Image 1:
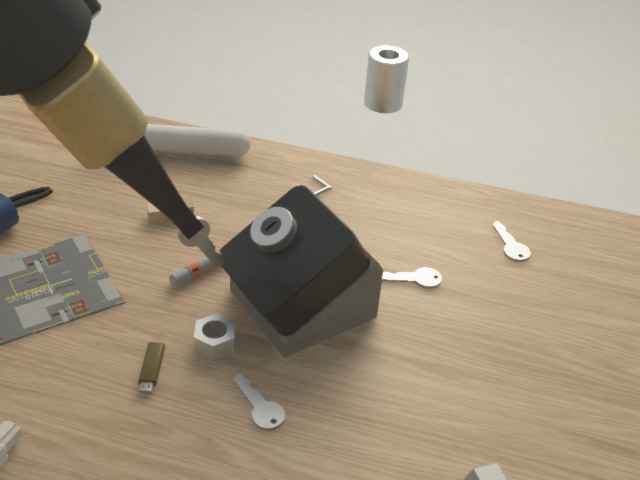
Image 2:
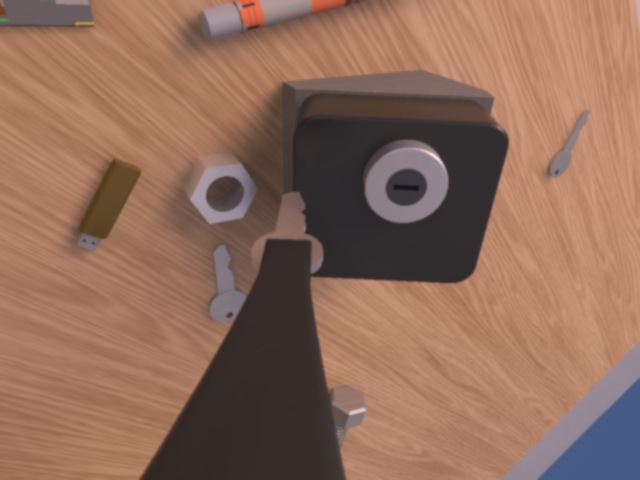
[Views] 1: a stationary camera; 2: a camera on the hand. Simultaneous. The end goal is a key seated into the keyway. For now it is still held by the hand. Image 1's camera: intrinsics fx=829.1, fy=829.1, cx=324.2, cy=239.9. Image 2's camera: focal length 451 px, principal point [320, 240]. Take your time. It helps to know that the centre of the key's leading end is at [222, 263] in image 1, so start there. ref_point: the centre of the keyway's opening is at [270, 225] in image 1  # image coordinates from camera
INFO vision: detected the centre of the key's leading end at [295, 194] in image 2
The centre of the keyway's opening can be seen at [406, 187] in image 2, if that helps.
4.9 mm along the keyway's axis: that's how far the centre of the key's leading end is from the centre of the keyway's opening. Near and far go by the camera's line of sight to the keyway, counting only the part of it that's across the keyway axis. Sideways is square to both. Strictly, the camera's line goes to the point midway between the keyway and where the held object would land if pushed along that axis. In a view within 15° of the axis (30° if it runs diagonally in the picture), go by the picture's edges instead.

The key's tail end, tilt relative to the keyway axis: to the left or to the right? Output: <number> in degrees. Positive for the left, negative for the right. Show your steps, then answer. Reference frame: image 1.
Tip at [222, 263]
30 mm back along its center line: [200, 238]
If it were straight, that would be at [199, 239]
The difference has a component of 0.5 px to the right
At about 1.65 px/mm, that's 0.5 / 1.65 = 0.3 mm
Its tail end leans asin(0.3 / 30) = 1° that way, so its tip points to the left
=> -1
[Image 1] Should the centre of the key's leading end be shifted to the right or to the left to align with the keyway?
right
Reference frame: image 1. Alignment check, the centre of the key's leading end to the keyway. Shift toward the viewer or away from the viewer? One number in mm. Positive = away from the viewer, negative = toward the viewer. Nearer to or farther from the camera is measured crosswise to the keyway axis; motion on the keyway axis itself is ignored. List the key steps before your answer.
Image 1: tip at [222, 263], keyway at [270, 225]
Image 2: tip at [295, 194], keyway at [406, 187]
Let g be the gap along the axis, d the offset away from image 1's camera, and s the offset to the right in image 1
s ≈ -39.4 mm
In image 1 it looks -0.1 mm out along the axis: 0.67 g + 0.74 d + 0.04 s = -0.1
In image 2 it looks -9.7 mm out along the axis: 0.45 g - 0.82 d + 0.35 s = -9.7
Solving: g = 4.8 mm, d = -2.4 mm
=> 2.4
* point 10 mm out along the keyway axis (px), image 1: [264, 217]
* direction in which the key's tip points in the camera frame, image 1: [0.36, 0.53, 0.77]
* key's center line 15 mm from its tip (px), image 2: [292, 214]
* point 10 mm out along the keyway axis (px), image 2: [410, 200]
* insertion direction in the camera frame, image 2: [0.03, -0.53, 0.85]
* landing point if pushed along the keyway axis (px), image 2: [296, 188]
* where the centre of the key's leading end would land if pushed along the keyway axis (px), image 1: [225, 267]
